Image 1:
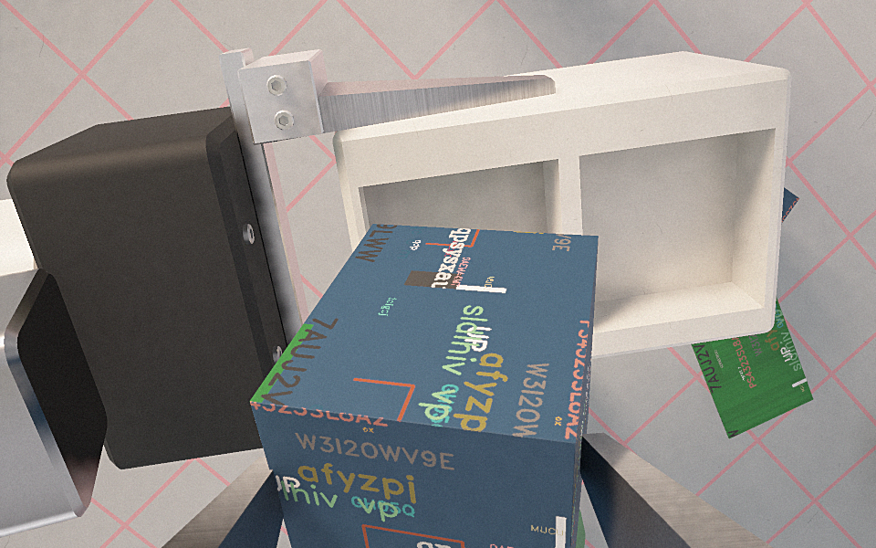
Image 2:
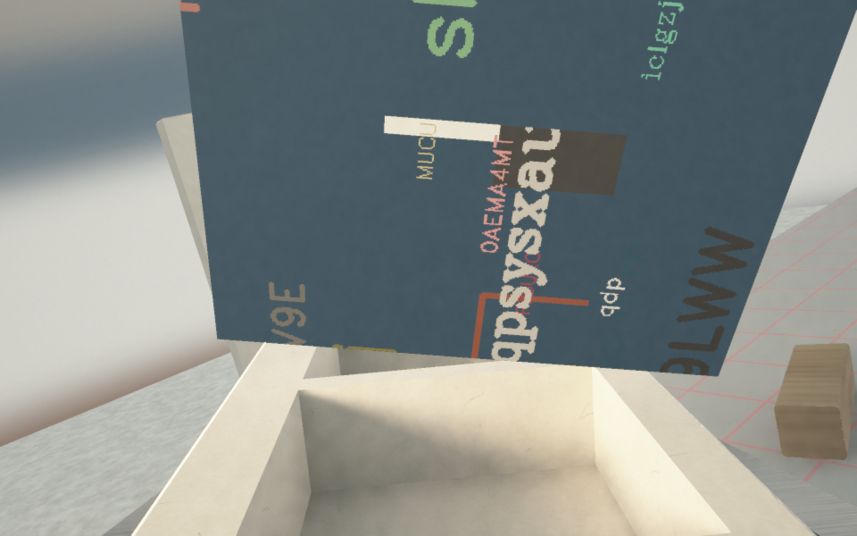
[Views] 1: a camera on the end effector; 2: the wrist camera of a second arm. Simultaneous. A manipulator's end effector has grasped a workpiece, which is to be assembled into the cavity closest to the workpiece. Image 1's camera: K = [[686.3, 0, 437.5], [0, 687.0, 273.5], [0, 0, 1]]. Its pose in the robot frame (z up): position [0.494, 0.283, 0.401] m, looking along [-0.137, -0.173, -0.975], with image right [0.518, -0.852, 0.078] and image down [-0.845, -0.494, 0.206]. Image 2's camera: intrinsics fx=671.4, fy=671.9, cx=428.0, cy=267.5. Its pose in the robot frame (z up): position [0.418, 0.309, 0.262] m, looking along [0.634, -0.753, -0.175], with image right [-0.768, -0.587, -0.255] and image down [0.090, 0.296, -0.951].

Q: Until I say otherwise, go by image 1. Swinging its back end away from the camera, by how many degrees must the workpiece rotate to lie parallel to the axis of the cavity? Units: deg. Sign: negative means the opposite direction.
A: -4.3

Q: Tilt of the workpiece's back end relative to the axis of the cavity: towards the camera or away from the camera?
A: Away

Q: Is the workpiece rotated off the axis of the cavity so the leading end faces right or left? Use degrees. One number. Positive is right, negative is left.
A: 21.2

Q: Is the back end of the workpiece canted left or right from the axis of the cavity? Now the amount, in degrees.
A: Left, 21.2 degrees

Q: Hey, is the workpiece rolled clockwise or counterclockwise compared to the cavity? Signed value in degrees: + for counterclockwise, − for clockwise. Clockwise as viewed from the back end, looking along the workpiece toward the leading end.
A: -3.7

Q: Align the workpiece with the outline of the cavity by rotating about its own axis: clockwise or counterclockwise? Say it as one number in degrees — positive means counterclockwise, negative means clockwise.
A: 3.7

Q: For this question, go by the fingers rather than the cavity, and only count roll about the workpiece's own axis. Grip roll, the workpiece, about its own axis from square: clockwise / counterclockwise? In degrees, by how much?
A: Counterclockwise, 2.0 degrees

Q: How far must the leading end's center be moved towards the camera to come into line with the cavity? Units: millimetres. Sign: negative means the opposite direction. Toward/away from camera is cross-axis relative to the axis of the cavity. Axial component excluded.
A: 3
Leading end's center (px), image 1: [485, 322]
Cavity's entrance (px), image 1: [469, 266]
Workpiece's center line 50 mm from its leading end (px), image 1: [430, 492]
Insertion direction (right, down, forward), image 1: [-0.08, -0.37, 0.92]
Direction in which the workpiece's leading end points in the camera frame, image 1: [0.24, -0.52, 0.82]
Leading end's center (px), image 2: [464, 239]
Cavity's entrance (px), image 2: [456, 442]
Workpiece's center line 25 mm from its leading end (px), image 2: [487, 37]
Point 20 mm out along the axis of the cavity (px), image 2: [444, 299]
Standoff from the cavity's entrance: 28 mm
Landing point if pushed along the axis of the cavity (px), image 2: [479, 440]
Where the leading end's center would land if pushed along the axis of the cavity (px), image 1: [470, 277]

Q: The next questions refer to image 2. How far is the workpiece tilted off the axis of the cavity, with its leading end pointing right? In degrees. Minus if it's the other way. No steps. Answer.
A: -9.1
